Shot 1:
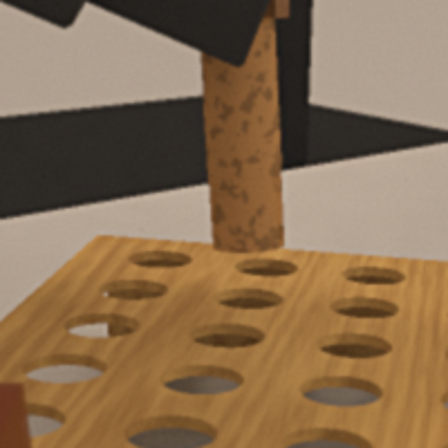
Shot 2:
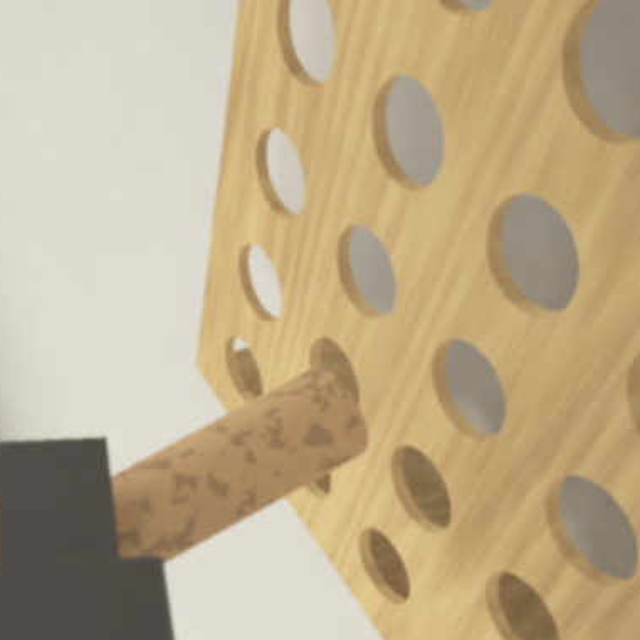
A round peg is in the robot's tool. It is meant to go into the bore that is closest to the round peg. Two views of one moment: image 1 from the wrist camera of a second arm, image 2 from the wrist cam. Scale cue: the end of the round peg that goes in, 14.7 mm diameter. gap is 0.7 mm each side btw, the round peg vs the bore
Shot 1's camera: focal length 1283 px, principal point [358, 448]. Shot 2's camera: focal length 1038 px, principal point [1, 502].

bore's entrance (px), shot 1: [227, 335]
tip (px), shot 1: [248, 246]
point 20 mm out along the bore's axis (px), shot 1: [228, 242]
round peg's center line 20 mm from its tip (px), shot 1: [243, 147]
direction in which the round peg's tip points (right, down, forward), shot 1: [0.03, 0.95, 0.31]
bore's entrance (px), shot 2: [466, 390]
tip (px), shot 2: [335, 411]
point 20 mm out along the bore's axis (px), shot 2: [349, 436]
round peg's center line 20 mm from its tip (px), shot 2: [220, 474]
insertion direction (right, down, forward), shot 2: [0.92, -0.36, 0.14]
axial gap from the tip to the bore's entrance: 20 mm
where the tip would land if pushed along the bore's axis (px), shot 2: [450, 366]
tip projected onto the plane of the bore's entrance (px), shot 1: [247, 338]
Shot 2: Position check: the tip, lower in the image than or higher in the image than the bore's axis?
higher
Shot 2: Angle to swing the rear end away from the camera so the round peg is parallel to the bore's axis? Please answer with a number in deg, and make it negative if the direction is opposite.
-2
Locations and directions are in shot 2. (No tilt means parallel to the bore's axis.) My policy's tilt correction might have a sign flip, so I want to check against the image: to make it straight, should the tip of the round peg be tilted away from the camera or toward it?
The tip should be tilted away from the camera.
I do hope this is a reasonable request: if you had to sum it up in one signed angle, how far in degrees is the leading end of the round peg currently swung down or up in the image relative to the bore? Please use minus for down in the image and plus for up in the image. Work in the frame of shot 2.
+7°
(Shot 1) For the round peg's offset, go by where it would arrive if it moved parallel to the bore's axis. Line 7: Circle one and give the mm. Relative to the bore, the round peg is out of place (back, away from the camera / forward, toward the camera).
Forward, toward the camera, 2 mm
